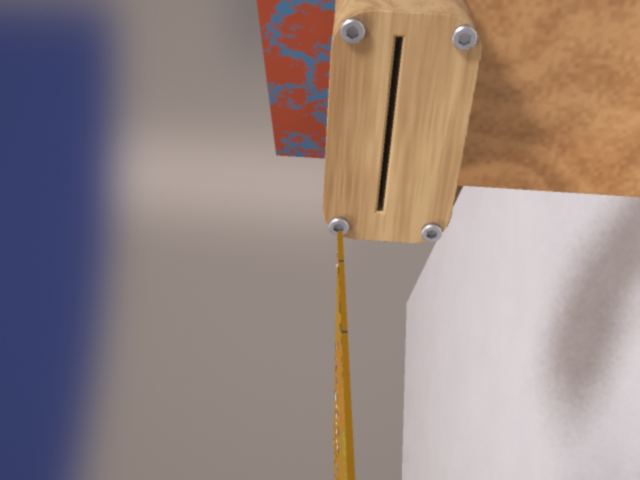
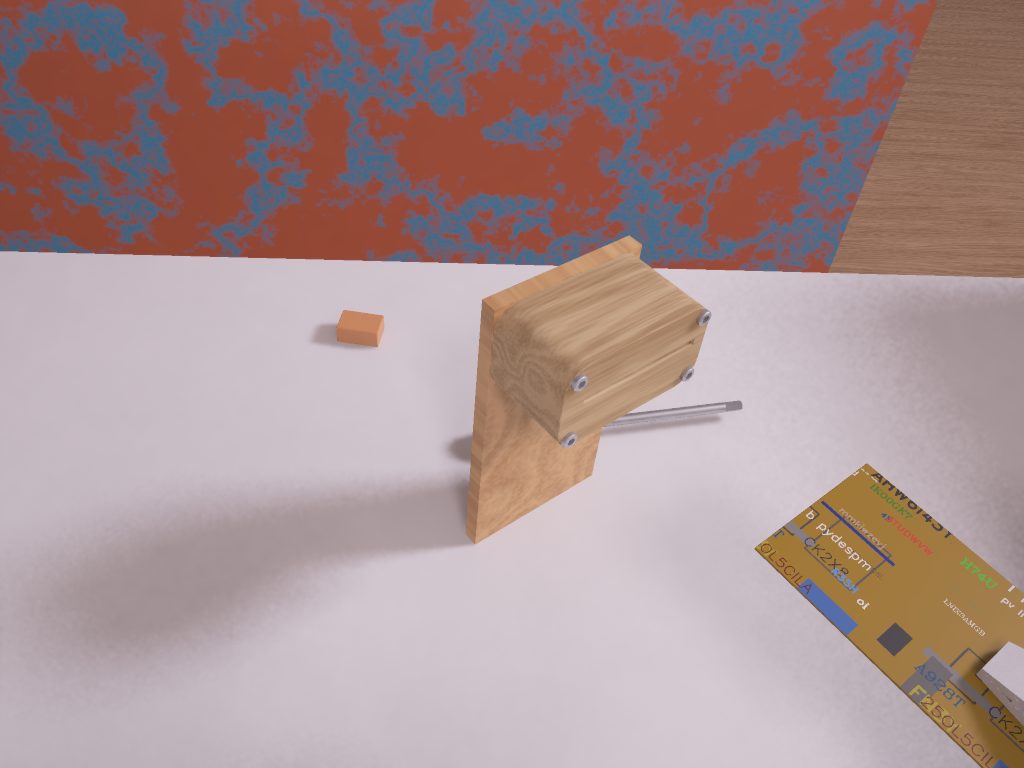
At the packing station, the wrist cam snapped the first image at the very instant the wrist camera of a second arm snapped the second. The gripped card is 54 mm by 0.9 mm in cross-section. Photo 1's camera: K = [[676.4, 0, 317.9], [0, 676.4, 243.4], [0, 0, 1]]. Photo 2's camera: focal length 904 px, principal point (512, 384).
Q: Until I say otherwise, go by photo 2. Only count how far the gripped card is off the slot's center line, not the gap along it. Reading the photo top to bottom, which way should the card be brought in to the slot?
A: Toward the bottom

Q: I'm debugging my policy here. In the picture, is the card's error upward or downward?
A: Upward

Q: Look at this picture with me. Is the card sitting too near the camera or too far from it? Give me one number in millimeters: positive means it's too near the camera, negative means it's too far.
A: +14 mm

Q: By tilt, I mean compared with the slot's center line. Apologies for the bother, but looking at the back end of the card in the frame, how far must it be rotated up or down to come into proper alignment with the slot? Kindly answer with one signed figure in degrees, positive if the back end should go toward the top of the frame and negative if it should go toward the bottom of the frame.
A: +2°

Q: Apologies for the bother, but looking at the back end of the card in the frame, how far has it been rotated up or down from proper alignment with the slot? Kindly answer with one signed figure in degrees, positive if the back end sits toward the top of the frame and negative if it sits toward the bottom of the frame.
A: -2°

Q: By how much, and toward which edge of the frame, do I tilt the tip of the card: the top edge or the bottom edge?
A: 2° toward the bottom edge

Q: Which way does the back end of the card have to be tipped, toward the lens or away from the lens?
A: Toward the lens
